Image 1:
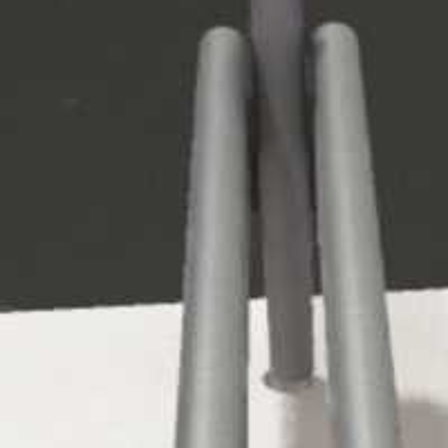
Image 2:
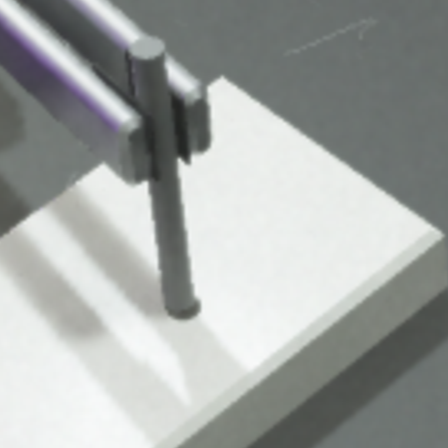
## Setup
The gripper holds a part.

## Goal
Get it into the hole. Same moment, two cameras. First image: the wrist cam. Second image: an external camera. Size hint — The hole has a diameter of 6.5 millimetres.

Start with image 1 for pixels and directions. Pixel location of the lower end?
(292, 368)

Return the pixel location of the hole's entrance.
(288, 378)

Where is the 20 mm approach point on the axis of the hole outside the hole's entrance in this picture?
(295, 244)

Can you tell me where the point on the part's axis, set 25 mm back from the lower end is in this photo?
(285, 206)

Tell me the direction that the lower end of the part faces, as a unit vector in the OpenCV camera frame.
[0.02, 0.89, 0.46]

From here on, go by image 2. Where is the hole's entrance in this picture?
(184, 306)

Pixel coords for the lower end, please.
(179, 299)

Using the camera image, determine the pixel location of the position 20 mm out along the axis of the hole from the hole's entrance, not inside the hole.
(171, 235)

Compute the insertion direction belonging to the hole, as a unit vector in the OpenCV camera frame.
[-0.01, 0.60, 0.80]

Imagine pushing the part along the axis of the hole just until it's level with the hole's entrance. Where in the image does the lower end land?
(180, 306)

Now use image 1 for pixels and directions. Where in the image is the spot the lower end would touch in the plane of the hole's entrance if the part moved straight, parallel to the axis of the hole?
(291, 380)

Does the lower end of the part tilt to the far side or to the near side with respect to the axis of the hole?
far side

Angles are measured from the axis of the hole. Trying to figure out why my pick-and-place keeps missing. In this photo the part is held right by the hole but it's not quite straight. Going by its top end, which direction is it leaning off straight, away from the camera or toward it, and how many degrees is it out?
Toward the camera, 5°

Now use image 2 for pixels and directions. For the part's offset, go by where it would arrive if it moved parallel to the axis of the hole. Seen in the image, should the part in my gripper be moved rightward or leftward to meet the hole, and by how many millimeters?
Rightward, 1 mm
